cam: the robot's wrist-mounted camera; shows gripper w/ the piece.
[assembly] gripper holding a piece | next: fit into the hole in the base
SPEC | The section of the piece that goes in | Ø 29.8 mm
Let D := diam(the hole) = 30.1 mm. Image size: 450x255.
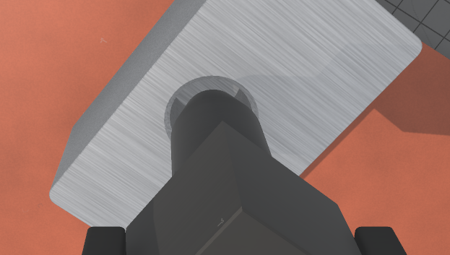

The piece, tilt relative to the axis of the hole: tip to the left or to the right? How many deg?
left, 1°
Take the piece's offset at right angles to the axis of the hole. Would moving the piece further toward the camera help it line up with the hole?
No
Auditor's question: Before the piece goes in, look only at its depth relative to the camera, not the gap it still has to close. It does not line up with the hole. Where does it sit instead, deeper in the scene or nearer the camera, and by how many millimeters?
Nearer the camera, 3 mm
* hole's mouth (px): (211, 119)
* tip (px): (212, 115)
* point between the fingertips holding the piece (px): (239, 252)
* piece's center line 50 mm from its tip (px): (226, 192)
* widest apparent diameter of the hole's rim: 83 px
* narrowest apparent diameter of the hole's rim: 75 px
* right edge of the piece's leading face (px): (240, 111)
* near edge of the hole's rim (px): (205, 81)
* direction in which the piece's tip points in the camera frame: [-0.03, -0.37, 0.93]
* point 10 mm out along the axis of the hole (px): (213, 132)
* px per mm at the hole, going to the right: 2.8
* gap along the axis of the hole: 3 mm
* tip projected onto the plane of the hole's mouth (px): (211, 111)
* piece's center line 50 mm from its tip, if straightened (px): (223, 192)
